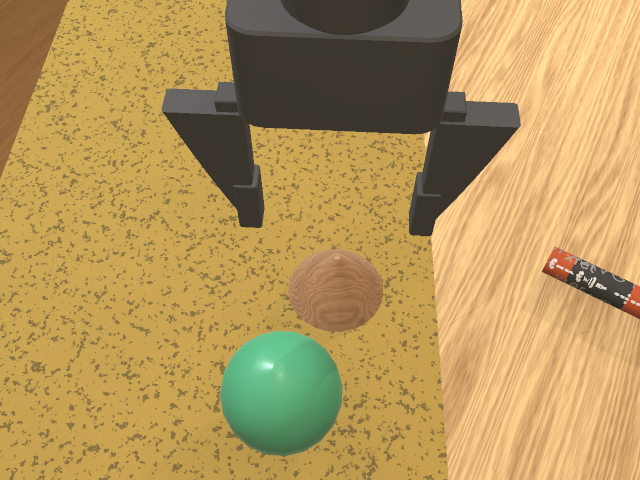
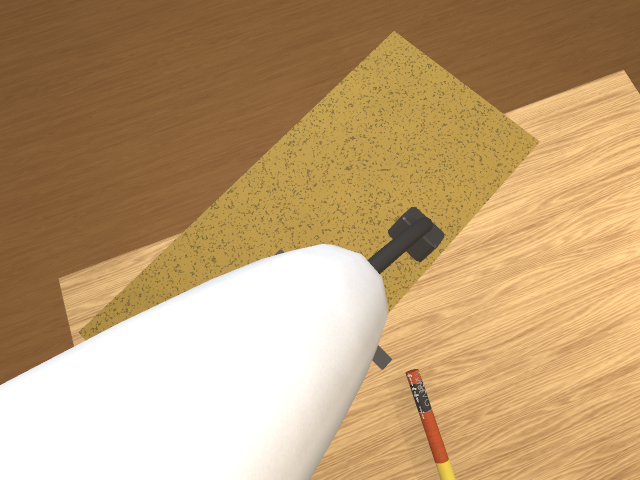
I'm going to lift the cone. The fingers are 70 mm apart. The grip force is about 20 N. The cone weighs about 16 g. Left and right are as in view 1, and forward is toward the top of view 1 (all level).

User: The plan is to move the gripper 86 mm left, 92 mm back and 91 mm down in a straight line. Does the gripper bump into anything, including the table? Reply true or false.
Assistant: true
